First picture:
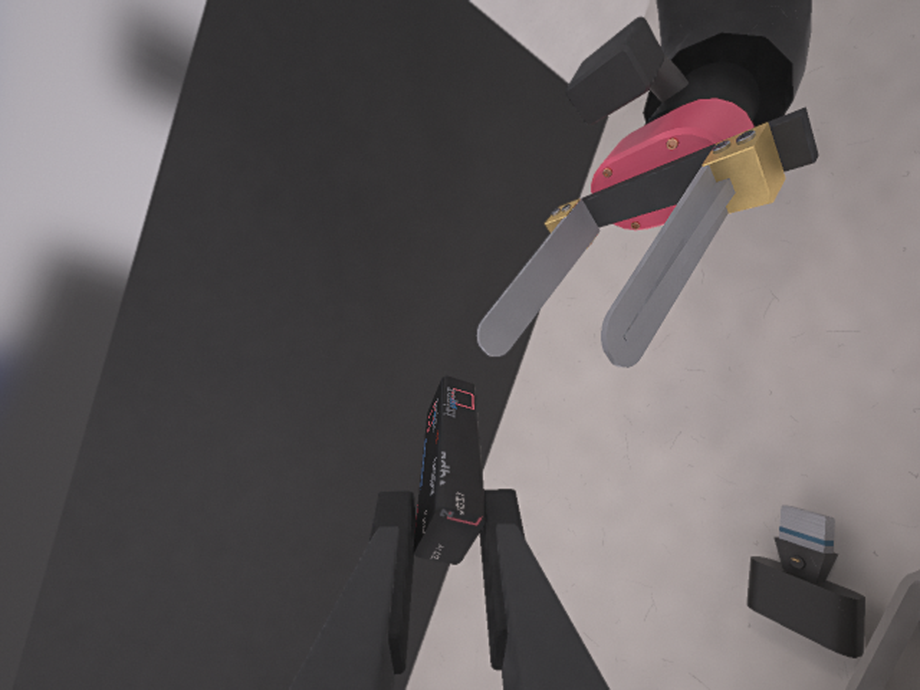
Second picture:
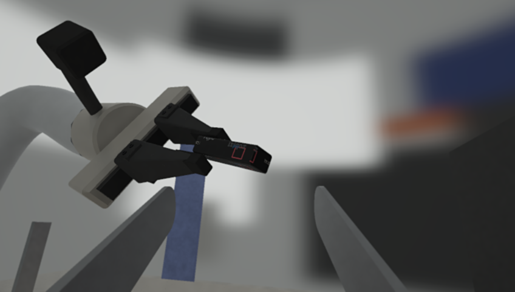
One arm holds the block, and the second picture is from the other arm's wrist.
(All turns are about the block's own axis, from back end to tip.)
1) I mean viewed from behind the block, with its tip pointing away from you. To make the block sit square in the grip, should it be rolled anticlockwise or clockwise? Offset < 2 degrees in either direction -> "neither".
anticlockwise

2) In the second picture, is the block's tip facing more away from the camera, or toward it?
toward

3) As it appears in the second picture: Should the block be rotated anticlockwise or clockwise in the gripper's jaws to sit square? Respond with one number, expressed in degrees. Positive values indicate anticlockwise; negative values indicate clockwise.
-20

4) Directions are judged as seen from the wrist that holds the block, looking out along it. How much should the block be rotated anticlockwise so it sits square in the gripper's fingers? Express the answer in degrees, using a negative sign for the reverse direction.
20

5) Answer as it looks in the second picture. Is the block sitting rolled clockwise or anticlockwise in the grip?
anticlockwise
